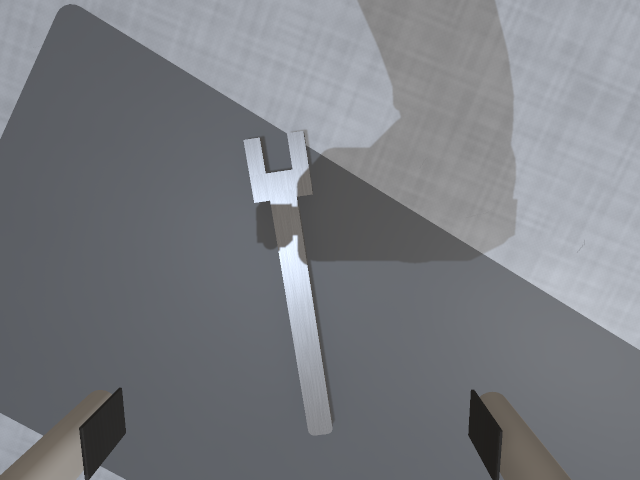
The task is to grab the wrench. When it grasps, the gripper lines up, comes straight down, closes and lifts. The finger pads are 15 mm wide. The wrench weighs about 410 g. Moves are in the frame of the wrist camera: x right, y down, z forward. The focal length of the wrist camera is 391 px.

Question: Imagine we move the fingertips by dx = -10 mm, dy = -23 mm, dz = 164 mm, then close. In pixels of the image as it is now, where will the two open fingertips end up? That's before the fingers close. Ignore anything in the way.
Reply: (224, 279) and (368, 279)

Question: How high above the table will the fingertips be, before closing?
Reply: 8 mm

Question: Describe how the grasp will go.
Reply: It's held firmly, and lifts cleanly.
